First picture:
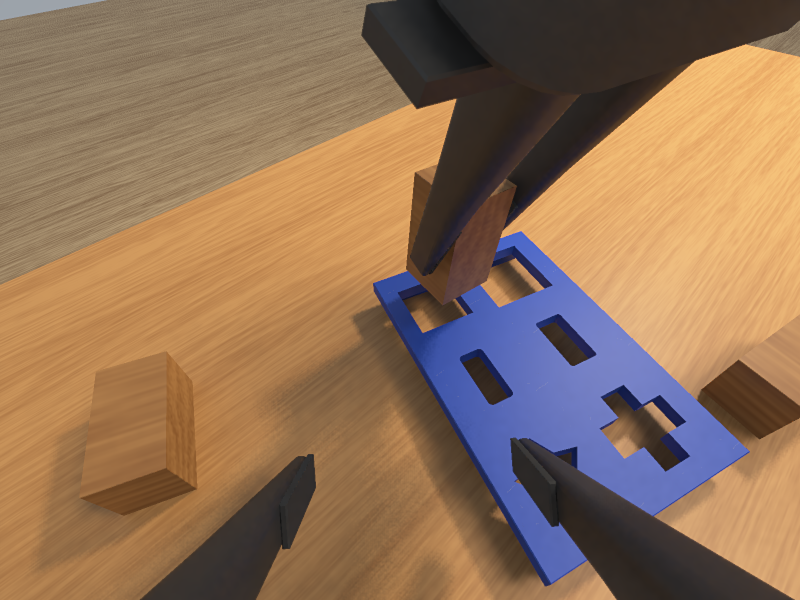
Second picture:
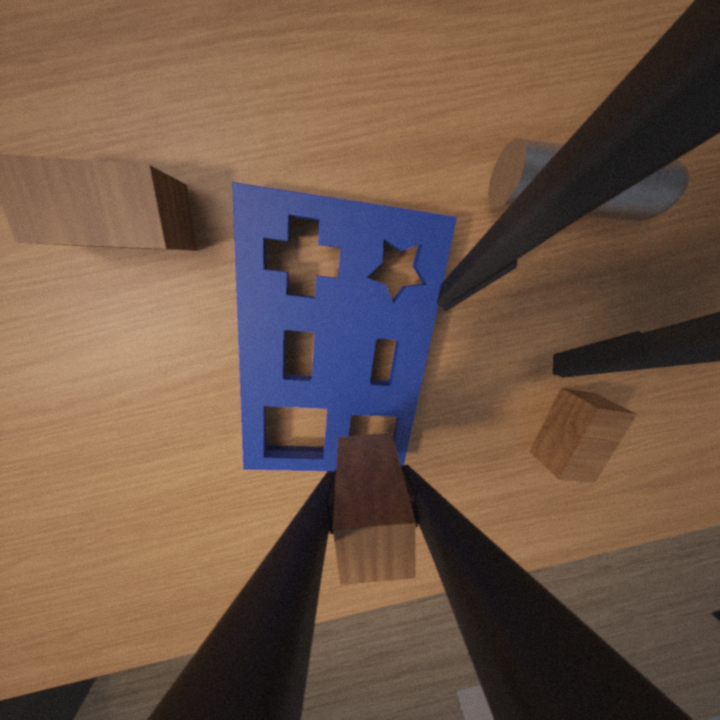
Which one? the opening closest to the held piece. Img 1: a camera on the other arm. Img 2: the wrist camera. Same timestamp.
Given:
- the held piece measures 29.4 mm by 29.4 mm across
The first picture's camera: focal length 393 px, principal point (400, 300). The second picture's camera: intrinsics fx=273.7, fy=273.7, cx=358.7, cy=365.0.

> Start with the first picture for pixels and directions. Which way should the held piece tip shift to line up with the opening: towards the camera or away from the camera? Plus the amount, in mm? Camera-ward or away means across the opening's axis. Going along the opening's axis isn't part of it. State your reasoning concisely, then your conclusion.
The first picture: leading end at (446, 275), opening at (434, 302)
The second picture: leading end at (366, 456), opening at (372, 437)
Let g be the gap along the axis, d the offset away from the first picture's camera, and s the offset to the right in the first picture
s ≈ 4.5 mm
In the first picture it looks 14.3 mm out along the axis: 0.64 g + 0.77 d - 0.01 s = 14.3
In the second picture it looks -5.9 mm across the axis (right is positive): -0.8 d - 0.6 s = -5.9
Solving: g = 17.6 mm, d = 4.0 mm
So: towards, 4.0 mm
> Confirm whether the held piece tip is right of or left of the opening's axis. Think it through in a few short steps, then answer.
Leading end at (446, 275), opening at (434, 302)
Gap along the axis ≈ 17.6 mm
Pushed straight in, it lands at (443, 297)
Its miss has a component of 8.2 px right
Scale that way ≈ 1.85 px/mm
Offset = 8.2 / 1.85 = 4.4 mm
So: right
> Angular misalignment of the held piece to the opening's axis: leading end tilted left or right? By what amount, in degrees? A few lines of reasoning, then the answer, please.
Leading end at (446, 275)
10 mm back along its center line: (448, 261)
If it were straight, that would be at (447, 261)
The difference has a component of 1.2 px right
At about 2.05 px/mm, that's 1.2 / 2.05 = 0.6 mm
Its back end leans asin(0.6 / 10) = 3° that way, so its leading end points left
So: left, 3°
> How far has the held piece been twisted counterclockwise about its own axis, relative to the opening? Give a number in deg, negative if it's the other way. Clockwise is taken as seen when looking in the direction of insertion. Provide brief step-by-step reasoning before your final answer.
Across its leading end, its midline runs from (428, 258) to (465, 293)
Matched to the opening, that would run from (432, 257) to (461, 295)
So it's rolled about 10° counterclockwise
So: 10
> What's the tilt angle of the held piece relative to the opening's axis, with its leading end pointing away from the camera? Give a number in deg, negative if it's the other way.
-2
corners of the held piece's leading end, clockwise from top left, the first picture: (405, 269), (449, 248), (486, 281), (442, 305)
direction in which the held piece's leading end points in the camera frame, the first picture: [-0.05, 0.66, 0.75]
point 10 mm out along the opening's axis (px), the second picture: (374, 447)
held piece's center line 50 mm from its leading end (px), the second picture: (374, 541)
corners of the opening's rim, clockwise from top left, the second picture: (350, 414), (400, 417), (392, 457), (345, 456)
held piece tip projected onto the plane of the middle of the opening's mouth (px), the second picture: (362, 437)
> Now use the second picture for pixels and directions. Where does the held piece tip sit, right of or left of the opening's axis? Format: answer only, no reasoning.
left
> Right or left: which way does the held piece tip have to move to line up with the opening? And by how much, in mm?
right, 5.9 mm
